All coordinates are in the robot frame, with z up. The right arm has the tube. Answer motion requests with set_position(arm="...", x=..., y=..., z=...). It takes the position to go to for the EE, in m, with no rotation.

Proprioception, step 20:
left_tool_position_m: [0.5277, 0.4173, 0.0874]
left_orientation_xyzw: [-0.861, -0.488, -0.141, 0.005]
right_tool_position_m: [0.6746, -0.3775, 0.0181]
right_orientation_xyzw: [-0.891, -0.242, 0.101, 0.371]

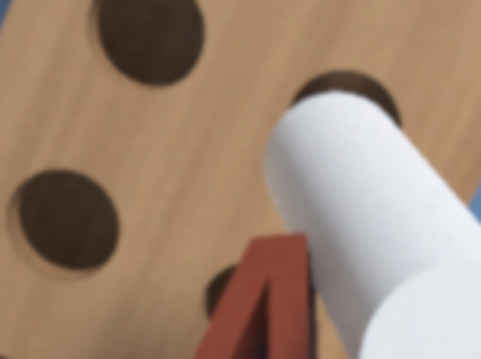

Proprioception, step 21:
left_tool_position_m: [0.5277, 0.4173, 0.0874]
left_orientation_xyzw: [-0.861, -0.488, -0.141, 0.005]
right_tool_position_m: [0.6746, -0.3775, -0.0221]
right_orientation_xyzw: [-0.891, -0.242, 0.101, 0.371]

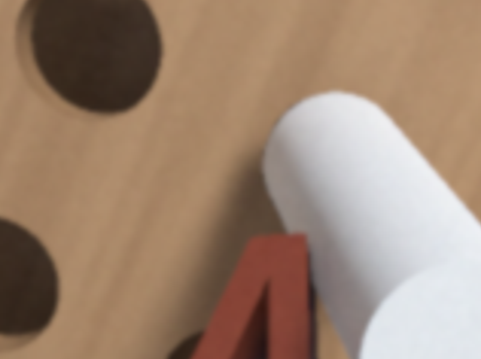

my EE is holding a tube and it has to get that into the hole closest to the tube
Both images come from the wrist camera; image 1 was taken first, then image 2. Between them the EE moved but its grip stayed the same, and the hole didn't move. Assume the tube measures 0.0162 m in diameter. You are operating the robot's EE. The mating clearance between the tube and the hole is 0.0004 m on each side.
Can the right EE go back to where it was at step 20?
set_position(arm="right", x=0.6746, y=-0.3775, z=0.0181)
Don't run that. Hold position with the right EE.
set_position(arm="right", x=0.6746, y=-0.3775, z=-0.0221)
